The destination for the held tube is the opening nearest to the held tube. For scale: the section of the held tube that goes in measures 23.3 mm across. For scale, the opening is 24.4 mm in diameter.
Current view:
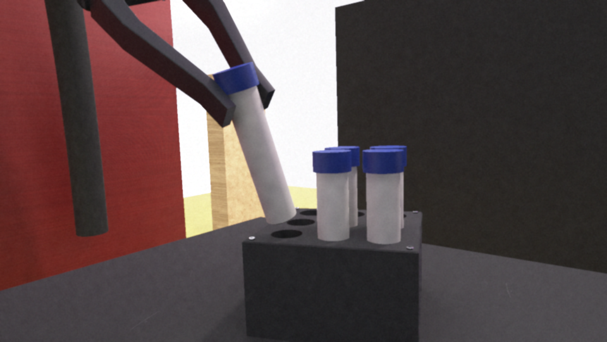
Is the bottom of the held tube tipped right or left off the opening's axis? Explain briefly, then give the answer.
Bottom at [281, 217]
50 mm back along its center line: [261, 156]
If it were straight, that would be at [279, 150]
The difference has a component of 17.6 px left
At about 1.38 px/mm, that's 17.6 / 1.38 = 12.8 mm
Its top leans asin(12.8 / 50) = 15° that way, so its bottom points right
Final answer: right
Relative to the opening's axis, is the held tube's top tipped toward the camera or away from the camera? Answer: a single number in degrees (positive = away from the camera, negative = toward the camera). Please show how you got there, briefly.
If it were straight, the held tube would be seen about 77° from end-on
It's seen about 66° from end-on
Its top leans 77 - 66 = 11° toward the camera, so its bottom points away from the camera
Final answer: -11
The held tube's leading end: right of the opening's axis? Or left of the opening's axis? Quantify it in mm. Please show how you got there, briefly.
Bottom at [281, 217], opening at [286, 233]
Gap along the axis ≈ 13.5 mm
Pushed straight in, it lands at [282, 234]
Its miss has a component of 4.3 px left
Scale that way ≈ 1.32 px/mm
Offset = 4.3 / 1.32 = 3.3 mm
Final answer: left, 3.3 mm
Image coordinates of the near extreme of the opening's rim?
[286, 238]
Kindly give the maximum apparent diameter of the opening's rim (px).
32 px
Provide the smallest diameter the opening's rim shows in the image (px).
9 px
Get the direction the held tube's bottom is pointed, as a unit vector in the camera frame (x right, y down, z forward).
[0.27, 0.91, 0.32]
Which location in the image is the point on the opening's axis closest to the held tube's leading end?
[286, 216]
